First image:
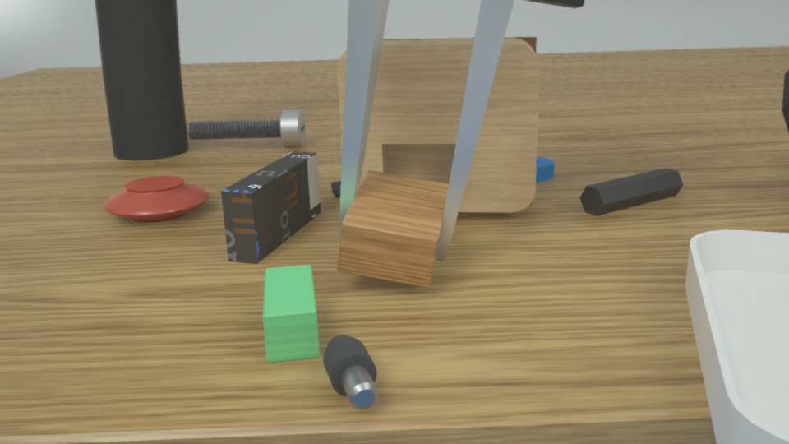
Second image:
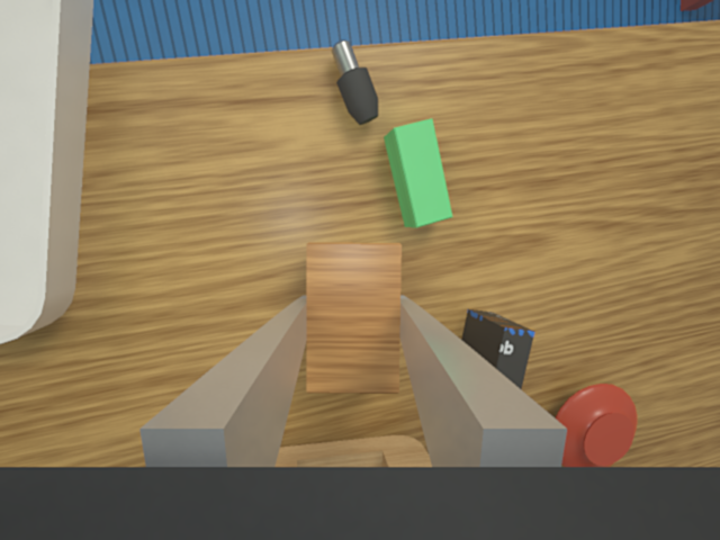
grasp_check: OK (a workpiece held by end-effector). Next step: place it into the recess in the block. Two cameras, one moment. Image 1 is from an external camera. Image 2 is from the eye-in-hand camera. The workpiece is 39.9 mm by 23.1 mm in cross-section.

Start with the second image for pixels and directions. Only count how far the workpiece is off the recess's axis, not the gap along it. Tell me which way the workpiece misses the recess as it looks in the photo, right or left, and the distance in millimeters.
Right, 4 millimeters
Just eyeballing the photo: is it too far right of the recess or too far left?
It's too far right.
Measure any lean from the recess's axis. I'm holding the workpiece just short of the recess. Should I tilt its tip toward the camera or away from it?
Away from the camera.
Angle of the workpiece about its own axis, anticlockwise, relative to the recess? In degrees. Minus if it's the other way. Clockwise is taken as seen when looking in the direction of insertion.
-10
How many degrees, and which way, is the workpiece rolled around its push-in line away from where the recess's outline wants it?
10° clockwise.
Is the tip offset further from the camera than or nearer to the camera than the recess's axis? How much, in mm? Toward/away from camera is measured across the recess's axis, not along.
further, 5 mm
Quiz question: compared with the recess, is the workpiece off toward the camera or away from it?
Away from it
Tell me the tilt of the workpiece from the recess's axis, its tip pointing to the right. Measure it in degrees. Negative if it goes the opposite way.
0
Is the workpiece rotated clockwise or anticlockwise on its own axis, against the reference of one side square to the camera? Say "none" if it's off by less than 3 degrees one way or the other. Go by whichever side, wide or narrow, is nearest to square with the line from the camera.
none
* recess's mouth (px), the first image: [422, 167]
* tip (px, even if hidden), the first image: [405, 198]
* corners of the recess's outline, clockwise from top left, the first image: [381, 143], [462, 143], [462, 191], [383, 191]
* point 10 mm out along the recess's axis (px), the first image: [420, 172]
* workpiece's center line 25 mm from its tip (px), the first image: [399, 218]
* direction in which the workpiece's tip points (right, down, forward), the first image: [0.13, -0.40, 0.91]
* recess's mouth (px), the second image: [344, 474]
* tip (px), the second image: [352, 383]
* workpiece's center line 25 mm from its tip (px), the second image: [353, 330]
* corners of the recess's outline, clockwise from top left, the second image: [297, 460], [382, 450], [397, 489], [298, 503]
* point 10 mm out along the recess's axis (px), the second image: [344, 454]
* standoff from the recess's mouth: 43 mm
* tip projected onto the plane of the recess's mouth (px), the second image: [352, 466]
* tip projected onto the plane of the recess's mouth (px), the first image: [414, 176]
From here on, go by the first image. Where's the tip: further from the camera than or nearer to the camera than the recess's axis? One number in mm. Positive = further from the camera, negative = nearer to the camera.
6
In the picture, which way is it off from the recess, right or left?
left
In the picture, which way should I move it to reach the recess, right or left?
right
